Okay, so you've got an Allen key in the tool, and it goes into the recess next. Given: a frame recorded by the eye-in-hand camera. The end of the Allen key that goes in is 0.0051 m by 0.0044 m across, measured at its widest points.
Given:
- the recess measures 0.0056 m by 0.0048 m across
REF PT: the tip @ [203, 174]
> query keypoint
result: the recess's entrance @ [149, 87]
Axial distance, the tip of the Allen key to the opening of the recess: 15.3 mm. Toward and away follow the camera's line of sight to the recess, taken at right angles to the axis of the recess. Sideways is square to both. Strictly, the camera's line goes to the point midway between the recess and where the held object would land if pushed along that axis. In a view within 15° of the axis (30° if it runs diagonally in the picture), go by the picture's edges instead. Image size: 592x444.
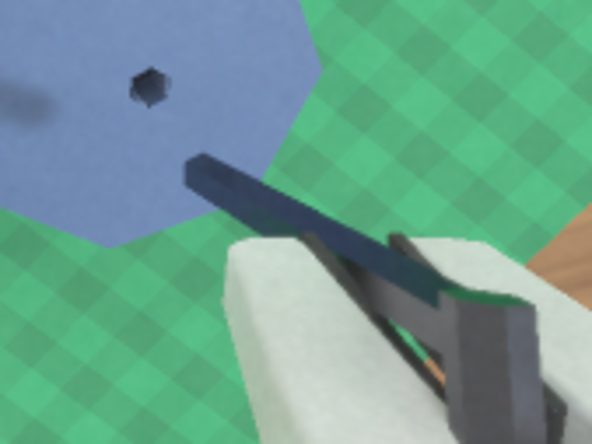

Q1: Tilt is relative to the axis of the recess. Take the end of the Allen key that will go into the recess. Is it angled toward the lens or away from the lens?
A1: Away from the lens

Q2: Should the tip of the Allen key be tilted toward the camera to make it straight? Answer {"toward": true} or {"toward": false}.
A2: {"toward": true}

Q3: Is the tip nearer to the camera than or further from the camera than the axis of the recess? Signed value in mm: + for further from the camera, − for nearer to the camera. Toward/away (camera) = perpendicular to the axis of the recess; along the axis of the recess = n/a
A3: 3

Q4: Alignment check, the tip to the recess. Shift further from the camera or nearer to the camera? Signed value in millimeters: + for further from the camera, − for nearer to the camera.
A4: -3

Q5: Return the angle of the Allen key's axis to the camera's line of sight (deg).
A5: 14°

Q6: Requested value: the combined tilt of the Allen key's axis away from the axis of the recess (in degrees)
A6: 25°
